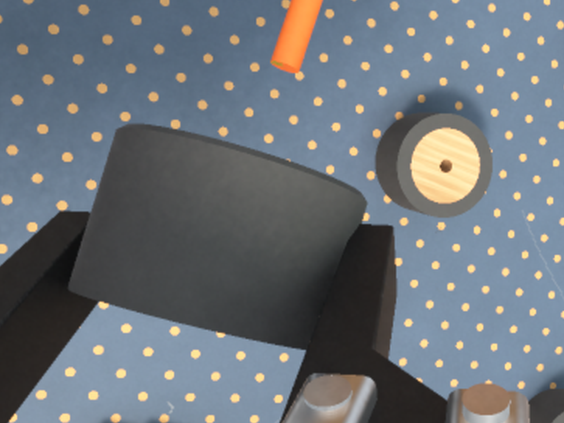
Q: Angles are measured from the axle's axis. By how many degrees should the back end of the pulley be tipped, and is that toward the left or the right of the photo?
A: 2°, toward the left.

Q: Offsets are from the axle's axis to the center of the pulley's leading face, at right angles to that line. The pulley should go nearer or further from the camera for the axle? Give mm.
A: Further, 1.5 mm.
